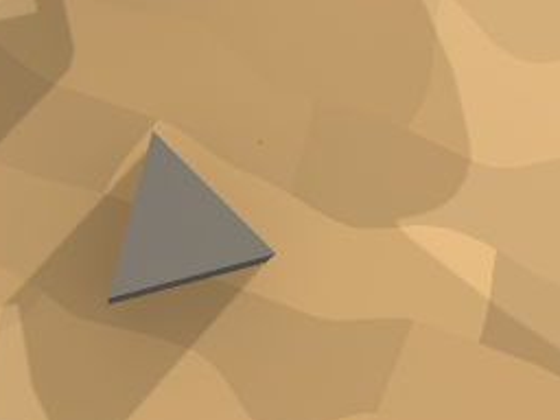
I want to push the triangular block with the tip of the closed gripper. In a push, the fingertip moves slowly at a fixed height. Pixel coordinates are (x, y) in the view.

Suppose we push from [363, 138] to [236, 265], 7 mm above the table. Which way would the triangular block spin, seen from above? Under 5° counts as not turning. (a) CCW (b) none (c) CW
c
